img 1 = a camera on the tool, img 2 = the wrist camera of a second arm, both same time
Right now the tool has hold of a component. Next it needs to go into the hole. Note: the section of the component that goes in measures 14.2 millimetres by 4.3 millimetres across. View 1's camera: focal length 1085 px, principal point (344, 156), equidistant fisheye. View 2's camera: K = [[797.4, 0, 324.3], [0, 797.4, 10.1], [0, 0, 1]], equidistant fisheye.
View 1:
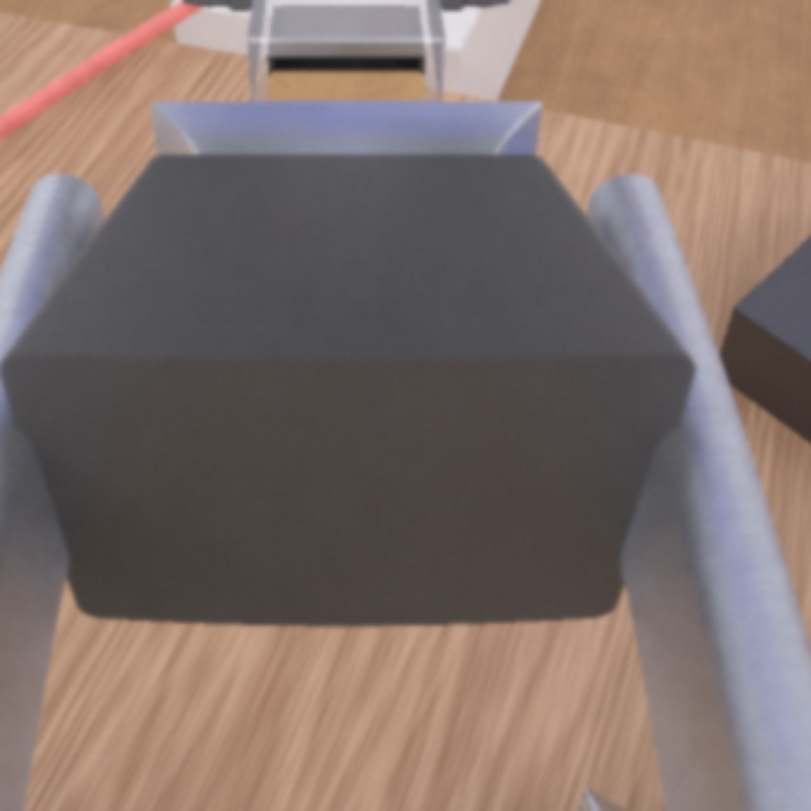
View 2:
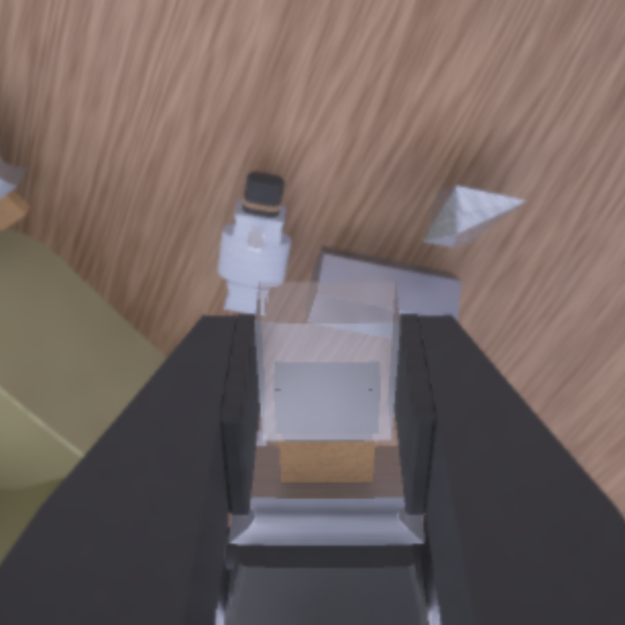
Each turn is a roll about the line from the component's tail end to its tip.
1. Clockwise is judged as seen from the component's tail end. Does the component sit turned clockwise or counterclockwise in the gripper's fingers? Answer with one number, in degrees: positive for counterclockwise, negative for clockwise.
0
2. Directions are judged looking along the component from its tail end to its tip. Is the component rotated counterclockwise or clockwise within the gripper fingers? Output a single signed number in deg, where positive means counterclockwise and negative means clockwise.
0
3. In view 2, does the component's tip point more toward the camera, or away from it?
Toward
